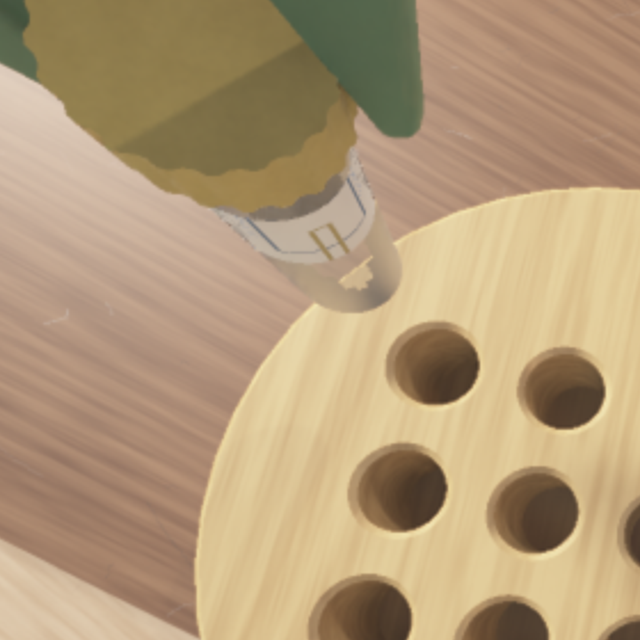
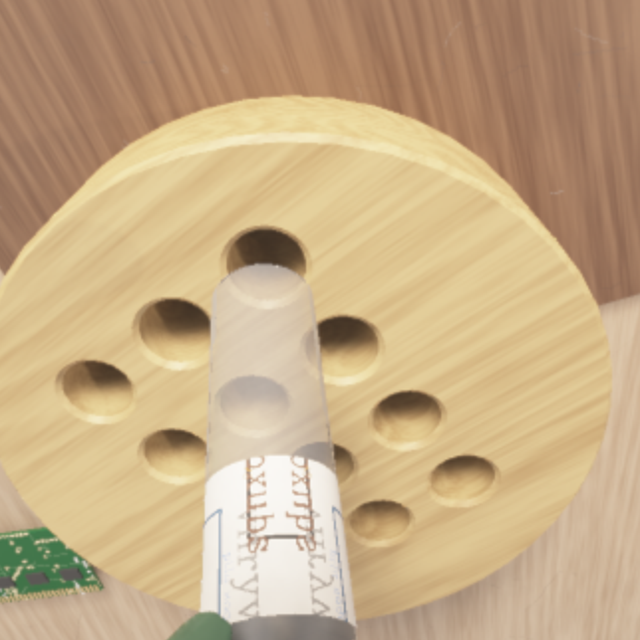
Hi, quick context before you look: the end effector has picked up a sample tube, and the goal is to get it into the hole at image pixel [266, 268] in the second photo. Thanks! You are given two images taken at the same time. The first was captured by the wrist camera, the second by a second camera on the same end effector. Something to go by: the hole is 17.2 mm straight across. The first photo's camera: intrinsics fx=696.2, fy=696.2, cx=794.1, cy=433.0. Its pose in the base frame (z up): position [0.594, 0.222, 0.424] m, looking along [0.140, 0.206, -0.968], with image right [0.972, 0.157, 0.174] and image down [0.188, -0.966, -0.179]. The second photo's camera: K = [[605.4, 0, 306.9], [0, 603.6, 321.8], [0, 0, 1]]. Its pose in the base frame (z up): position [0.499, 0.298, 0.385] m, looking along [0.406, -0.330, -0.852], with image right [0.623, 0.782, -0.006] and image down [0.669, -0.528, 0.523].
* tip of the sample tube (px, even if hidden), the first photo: (349, 267)
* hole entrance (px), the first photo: (435, 365)
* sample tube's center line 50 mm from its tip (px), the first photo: (263, 147)
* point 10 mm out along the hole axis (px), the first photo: (419, 351)
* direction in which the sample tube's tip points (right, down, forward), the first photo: [-0.40, 0.04, 0.91]
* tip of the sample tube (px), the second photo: (262, 298)
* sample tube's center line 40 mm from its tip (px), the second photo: (274, 537)
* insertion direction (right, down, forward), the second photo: [0.01, -0.52, 0.85]
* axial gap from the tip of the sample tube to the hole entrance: 30.6 mm
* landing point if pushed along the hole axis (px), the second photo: (273, 225)
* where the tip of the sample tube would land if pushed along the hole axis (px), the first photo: (412, 326)

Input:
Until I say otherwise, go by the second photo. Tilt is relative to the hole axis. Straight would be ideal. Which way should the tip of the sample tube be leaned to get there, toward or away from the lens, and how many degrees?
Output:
Away from the lens, 14.0°

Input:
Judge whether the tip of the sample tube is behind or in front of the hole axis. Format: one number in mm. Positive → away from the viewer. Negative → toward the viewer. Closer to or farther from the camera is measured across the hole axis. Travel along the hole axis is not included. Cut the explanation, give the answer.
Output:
-10.0

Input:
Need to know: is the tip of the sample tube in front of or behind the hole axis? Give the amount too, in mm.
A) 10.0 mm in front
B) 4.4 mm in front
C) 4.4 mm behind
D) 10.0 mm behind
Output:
A
